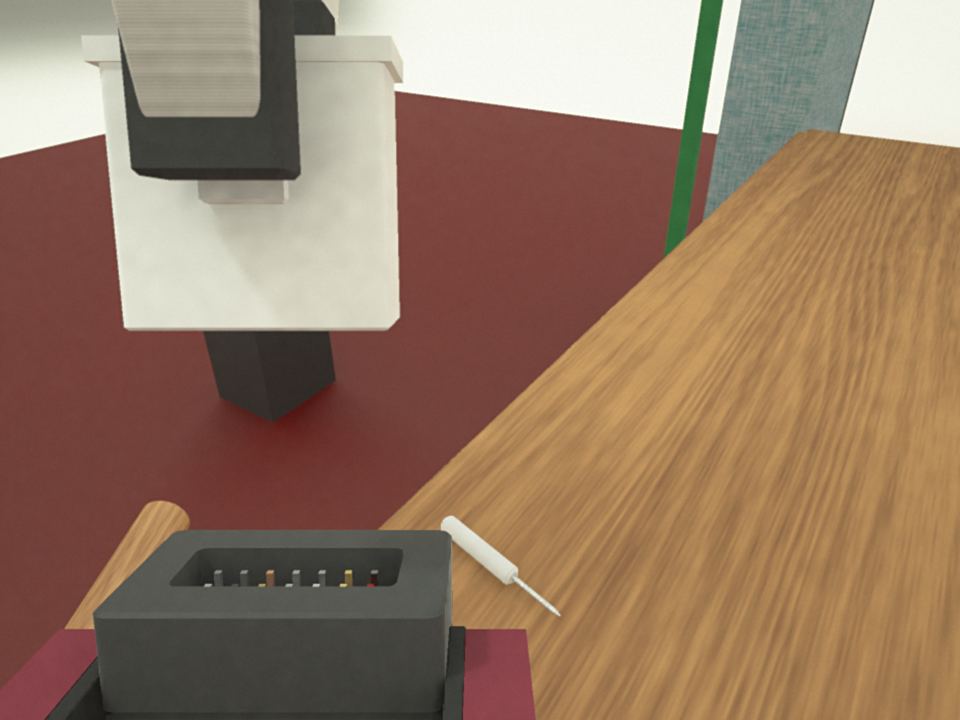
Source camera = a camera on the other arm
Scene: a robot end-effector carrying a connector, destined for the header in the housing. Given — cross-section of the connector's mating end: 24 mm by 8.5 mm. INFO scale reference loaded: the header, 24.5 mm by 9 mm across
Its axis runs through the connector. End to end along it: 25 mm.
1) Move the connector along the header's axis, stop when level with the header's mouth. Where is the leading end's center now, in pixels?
x=285, y=597

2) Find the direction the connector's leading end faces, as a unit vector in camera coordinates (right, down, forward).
[0.00, 0.98, 0.19]

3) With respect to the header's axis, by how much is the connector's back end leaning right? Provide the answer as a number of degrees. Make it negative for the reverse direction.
0

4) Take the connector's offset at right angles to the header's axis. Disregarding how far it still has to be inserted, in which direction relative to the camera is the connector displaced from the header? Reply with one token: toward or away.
toward

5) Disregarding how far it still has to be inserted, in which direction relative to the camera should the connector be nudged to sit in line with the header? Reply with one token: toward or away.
away

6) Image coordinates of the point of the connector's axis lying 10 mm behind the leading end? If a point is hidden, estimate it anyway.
x=263, y=217

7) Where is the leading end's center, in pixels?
x=269, y=324

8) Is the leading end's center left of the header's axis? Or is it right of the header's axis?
left

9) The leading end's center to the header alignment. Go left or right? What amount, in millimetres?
right, 1 mm

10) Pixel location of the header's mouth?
x=292, y=566

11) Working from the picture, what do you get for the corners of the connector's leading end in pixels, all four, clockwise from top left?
x=120, y=331, x=163, y=318, x=400, y=318, x=389, y=331

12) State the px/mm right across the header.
9.3
